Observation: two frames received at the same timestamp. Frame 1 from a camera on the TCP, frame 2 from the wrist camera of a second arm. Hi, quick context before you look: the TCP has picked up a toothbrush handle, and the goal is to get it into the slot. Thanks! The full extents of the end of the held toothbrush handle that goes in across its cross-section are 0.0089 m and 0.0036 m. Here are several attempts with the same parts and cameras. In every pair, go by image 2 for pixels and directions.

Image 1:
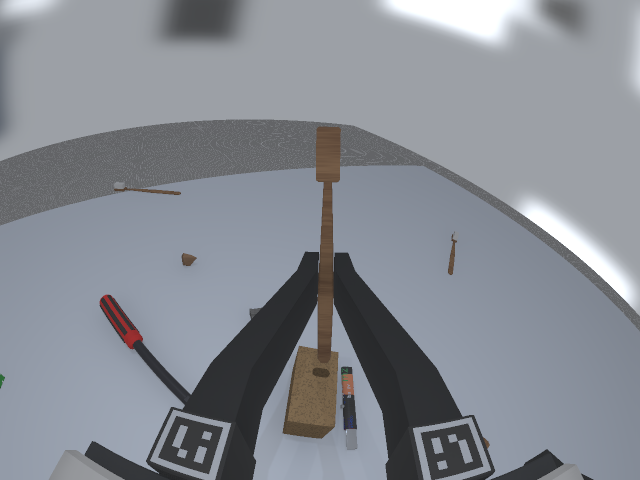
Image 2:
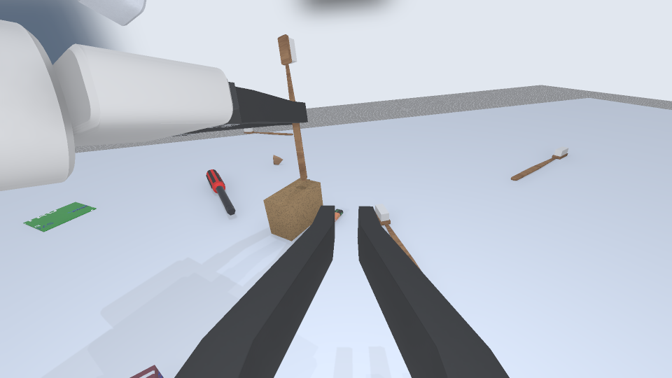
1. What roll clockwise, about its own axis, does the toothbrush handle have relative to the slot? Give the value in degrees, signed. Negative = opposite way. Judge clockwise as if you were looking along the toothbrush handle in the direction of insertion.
-1
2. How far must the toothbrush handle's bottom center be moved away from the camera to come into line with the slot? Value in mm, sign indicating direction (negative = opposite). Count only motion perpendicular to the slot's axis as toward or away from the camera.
-4
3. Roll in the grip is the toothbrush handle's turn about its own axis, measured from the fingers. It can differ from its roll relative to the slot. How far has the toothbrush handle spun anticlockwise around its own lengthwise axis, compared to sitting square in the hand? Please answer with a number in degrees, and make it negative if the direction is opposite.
0
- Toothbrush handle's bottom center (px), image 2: [304, 180]
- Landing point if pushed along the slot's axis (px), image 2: [305, 185]
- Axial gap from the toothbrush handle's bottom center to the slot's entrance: 6 mm

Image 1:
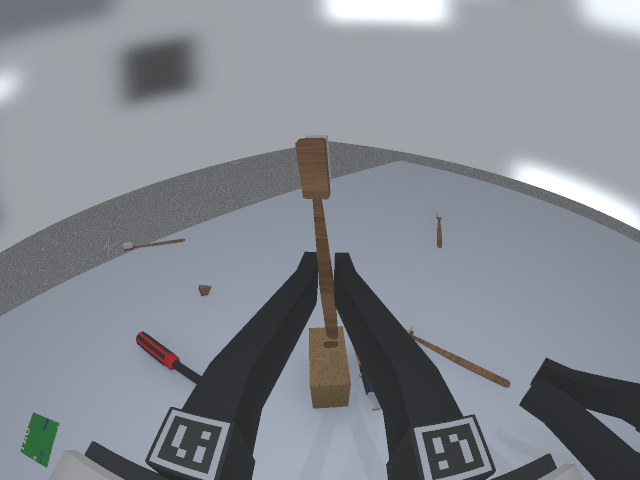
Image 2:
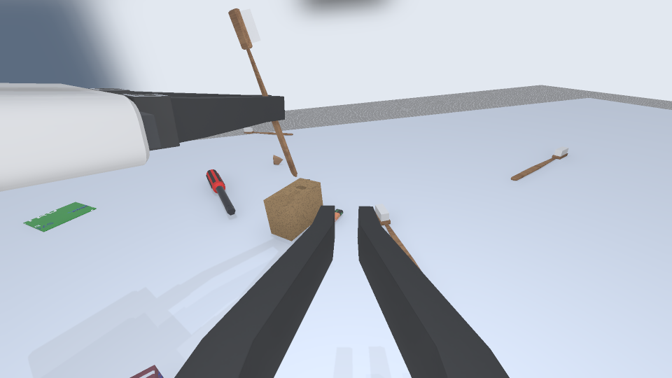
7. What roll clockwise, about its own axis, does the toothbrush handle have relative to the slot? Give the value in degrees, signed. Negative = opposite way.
15
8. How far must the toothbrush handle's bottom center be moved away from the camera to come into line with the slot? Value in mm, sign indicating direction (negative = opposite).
6
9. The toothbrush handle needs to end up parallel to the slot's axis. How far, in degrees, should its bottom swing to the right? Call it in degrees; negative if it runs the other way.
-10
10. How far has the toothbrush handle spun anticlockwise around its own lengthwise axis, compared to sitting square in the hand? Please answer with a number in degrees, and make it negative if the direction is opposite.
-10
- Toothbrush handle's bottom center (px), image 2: [295, 176]
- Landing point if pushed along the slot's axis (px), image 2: [297, 190]
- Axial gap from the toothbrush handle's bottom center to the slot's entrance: 17 mm

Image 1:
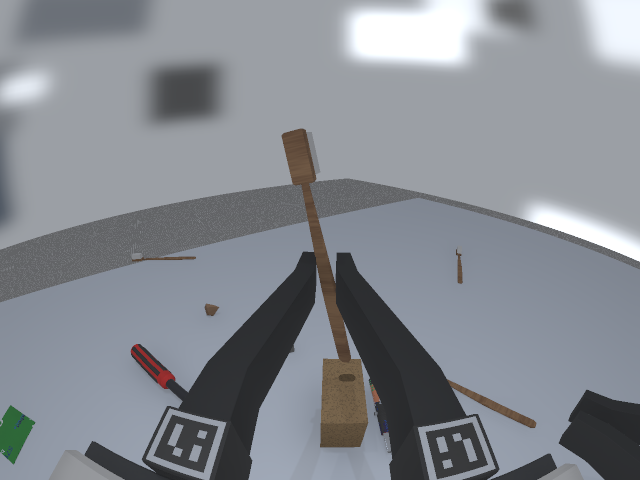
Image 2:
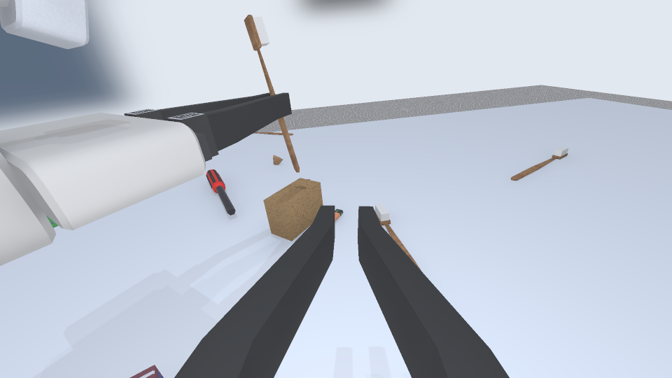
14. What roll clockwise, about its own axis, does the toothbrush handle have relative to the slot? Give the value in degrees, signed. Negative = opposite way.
19
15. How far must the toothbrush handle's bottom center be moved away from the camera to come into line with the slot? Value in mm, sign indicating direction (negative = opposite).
-2
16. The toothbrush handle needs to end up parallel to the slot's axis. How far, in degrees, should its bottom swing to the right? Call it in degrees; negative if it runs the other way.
-9
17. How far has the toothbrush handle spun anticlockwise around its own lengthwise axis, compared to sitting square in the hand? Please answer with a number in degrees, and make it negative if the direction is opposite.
-19
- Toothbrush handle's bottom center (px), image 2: [298, 172]
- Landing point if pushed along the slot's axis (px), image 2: [300, 186]
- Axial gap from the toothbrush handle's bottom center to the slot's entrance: 17 mm

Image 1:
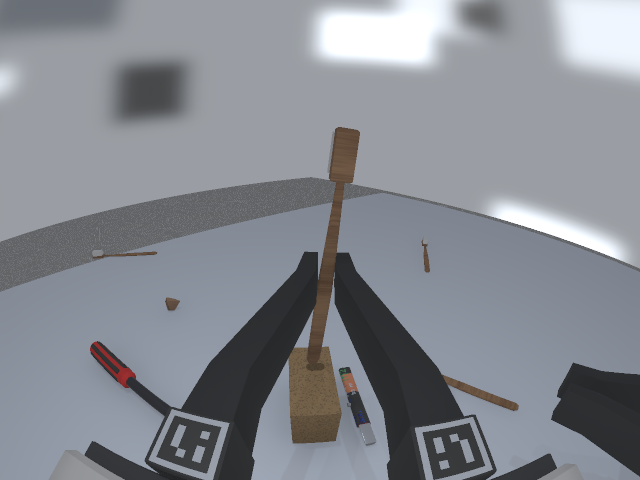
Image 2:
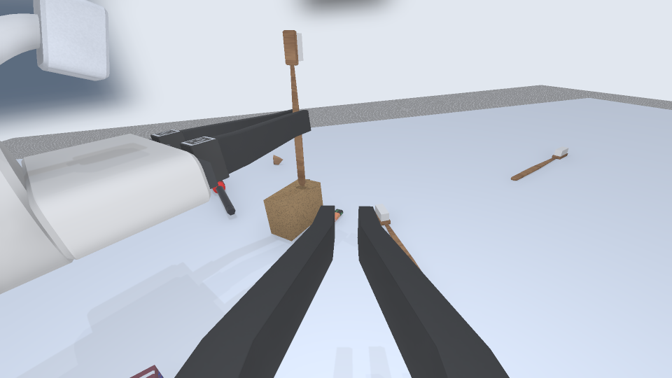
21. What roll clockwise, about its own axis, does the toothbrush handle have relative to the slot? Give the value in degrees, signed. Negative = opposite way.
-5
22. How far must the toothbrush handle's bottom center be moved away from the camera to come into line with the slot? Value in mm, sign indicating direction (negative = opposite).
-4
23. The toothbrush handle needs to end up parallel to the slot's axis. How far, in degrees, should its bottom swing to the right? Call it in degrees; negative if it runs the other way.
4
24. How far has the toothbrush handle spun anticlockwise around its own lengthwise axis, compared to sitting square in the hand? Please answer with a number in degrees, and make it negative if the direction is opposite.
13
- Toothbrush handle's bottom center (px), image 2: [302, 185]
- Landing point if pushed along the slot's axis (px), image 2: [302, 185]
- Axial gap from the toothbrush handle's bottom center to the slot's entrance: 1 mm

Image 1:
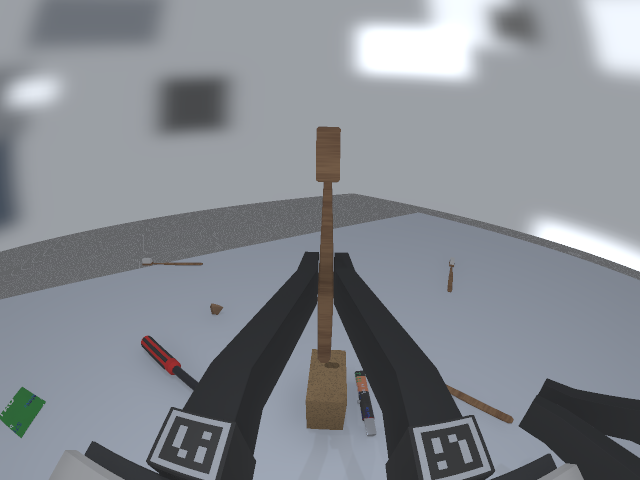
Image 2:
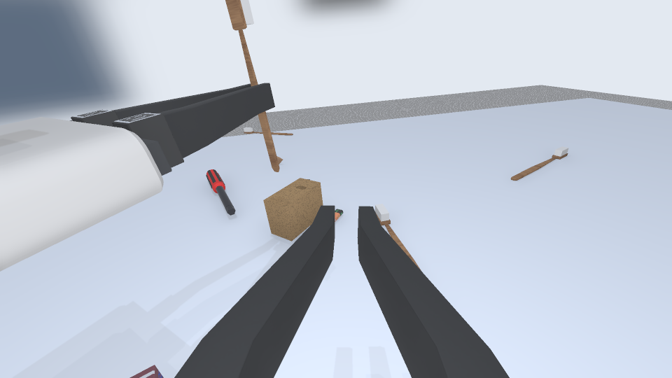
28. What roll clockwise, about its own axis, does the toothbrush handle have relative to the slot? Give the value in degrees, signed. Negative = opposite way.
-1
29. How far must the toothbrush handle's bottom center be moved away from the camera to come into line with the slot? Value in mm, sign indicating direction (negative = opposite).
12
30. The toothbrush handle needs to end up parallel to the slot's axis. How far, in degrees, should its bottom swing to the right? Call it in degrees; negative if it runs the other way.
-3
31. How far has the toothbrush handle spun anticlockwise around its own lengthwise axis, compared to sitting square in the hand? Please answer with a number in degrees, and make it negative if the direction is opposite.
0
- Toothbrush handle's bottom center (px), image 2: [276, 171]
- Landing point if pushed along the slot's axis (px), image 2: [281, 196]
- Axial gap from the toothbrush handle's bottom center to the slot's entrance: 28 mm

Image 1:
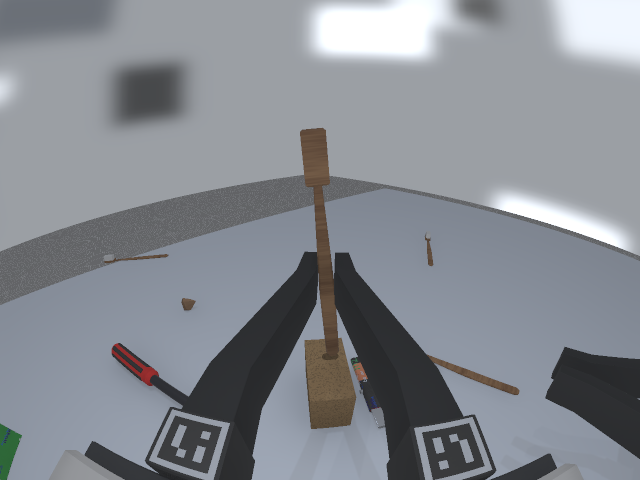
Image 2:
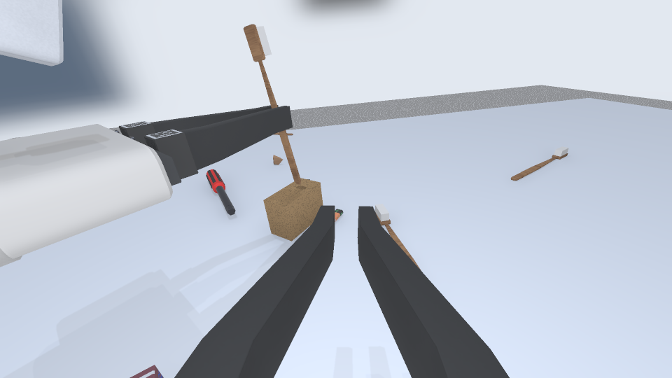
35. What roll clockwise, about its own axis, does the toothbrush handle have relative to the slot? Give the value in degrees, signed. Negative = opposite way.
1
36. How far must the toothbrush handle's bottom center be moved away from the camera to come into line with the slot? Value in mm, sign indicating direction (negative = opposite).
4
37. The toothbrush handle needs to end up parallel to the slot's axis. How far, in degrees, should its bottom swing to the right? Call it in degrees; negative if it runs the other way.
-7
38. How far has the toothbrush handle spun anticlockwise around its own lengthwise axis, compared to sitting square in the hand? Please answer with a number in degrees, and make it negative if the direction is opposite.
7
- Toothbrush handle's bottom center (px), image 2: [298, 183]
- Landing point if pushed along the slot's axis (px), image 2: [299, 189]
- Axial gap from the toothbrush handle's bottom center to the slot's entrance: 7 mm
